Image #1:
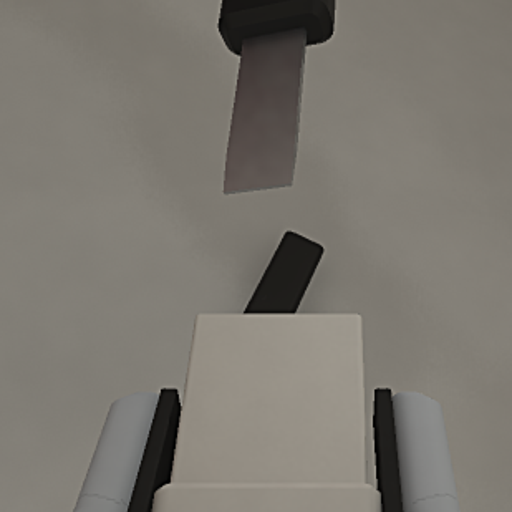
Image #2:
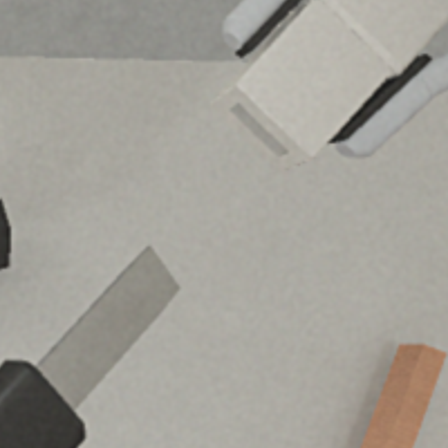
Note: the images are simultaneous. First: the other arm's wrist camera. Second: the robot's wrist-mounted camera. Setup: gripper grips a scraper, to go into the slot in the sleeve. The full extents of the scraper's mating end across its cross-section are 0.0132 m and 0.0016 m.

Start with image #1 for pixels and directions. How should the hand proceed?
Swing the scraper's rear end 10° away from the viewer, pivoting on its leading end. Roll it 15° anticlockwise, as seen from its rear end. Shift the scraper 5 mm to the right and 5 mm toward the viewer. Then slide it straight in.

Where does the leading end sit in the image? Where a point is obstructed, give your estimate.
(257, 189)

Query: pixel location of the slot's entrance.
(280, 334)

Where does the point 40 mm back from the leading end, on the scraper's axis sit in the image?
(275, 31)

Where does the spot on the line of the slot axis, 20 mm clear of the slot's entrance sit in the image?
(286, 231)

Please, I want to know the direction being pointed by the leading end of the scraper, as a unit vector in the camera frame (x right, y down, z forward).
[-0.04, 0.89, -0.45]

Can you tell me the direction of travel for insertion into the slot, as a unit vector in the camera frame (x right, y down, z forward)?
[0.00, 0.80, -0.59]

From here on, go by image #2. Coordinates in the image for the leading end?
(164, 267)

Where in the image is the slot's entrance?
(258, 130)

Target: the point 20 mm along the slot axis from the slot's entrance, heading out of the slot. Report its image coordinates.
(196, 199)

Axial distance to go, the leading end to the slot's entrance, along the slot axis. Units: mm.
34 mm

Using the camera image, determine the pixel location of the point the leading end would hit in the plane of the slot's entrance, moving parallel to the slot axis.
(266, 155)

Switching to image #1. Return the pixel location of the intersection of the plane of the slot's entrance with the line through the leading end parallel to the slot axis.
(241, 349)

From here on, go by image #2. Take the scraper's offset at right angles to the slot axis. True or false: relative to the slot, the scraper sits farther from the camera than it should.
True
